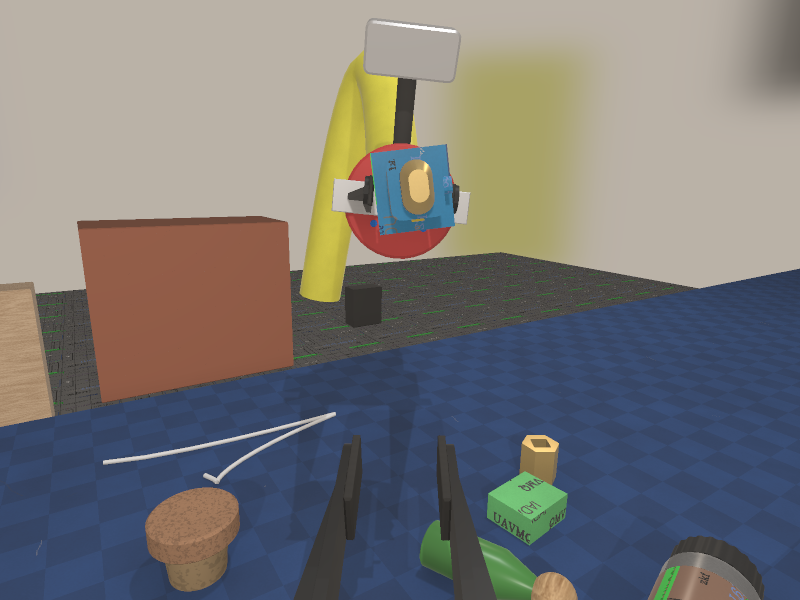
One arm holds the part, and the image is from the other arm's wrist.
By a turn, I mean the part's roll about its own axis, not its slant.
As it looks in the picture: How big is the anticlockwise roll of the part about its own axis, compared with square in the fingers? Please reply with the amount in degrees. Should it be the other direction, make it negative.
+12
